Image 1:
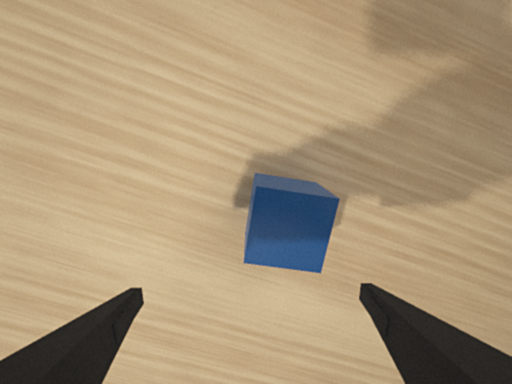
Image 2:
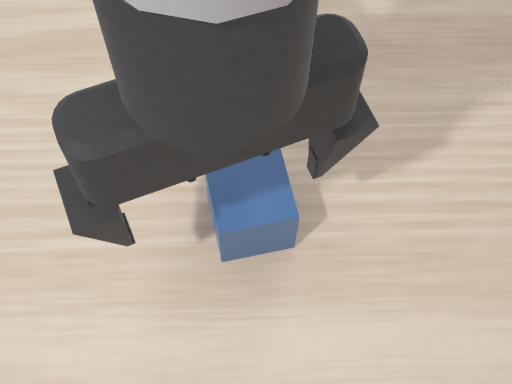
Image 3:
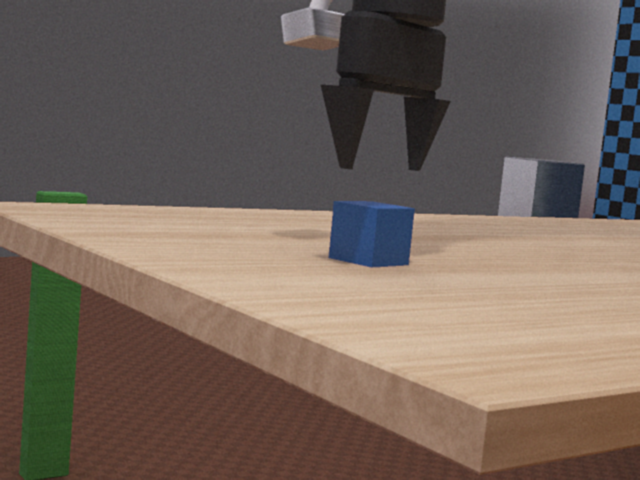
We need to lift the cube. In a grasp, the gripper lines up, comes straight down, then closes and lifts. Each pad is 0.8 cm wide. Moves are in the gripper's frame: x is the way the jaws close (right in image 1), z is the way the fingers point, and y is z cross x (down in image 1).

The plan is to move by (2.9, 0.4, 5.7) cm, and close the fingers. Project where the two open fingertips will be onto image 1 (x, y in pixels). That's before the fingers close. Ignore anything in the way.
(223, 244) and (362, 242)

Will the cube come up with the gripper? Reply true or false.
true

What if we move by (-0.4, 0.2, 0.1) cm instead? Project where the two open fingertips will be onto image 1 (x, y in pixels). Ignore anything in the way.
(135, 296) and (348, 292)

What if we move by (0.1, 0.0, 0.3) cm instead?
(149, 290) and (359, 286)

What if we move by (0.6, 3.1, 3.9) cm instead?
(186, 295) and (336, 292)
